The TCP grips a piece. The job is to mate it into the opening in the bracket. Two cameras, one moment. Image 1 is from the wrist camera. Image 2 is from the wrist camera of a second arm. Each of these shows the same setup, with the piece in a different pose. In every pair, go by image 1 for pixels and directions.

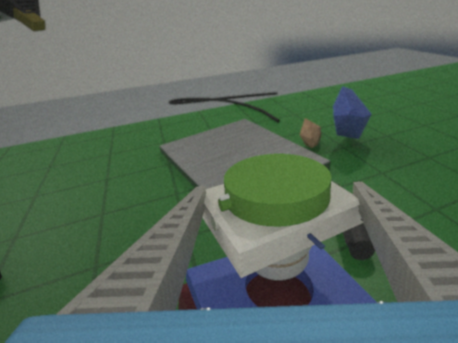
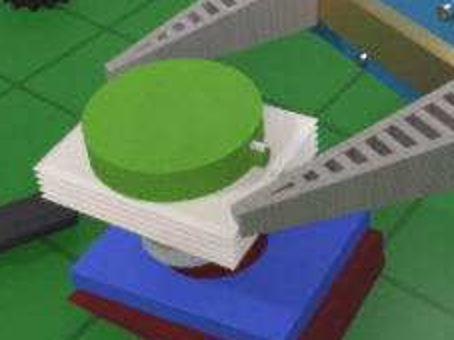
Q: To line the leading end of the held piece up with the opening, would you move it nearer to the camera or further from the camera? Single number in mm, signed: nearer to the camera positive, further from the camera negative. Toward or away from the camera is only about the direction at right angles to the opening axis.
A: 7
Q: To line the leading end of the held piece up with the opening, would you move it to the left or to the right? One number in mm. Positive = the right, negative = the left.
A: 2
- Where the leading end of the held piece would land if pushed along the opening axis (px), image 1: (277, 272)

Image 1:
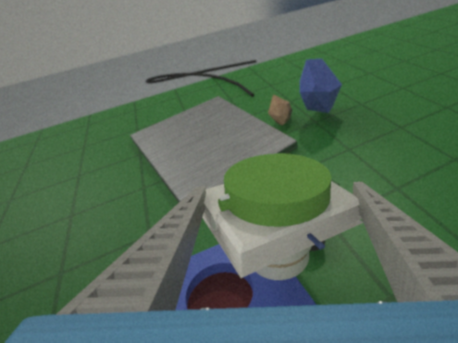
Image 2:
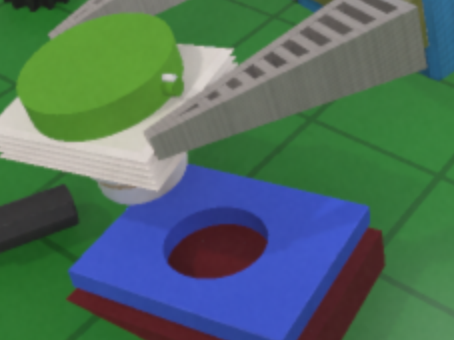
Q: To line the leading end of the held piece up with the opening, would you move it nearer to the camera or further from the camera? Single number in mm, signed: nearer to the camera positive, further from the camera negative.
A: 5
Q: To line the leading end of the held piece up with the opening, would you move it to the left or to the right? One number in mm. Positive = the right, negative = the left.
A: -28
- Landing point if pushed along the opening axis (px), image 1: (278, 276)

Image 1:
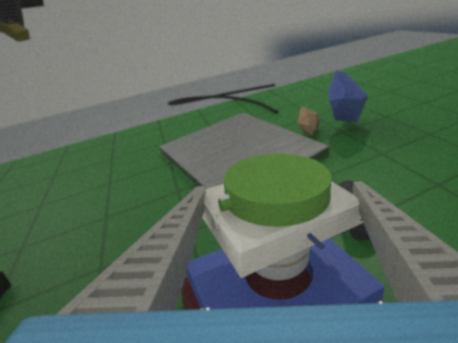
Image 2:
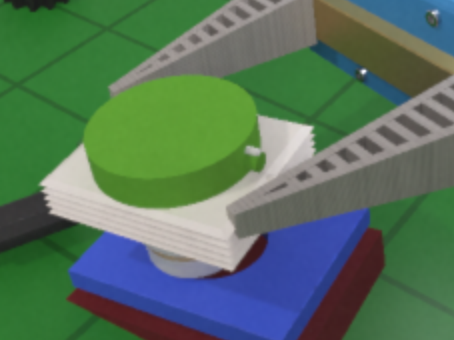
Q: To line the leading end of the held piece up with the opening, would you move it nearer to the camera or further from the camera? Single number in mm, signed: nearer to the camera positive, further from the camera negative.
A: 6
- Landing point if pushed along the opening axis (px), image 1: (278, 261)

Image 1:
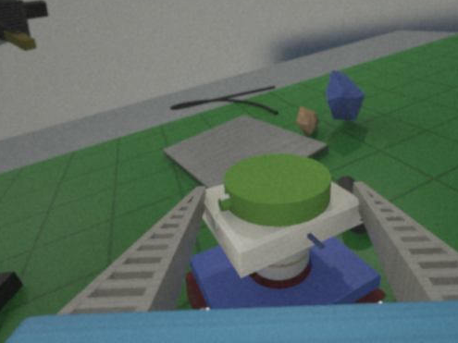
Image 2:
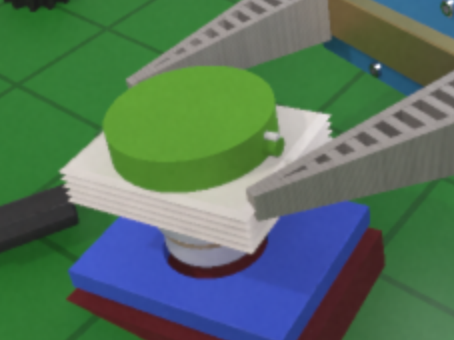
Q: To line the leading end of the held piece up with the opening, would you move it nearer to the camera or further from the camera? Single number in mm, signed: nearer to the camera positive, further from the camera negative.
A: 0
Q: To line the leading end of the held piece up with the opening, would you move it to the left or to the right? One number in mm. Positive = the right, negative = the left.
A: 0
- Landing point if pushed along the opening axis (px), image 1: (278, 262)
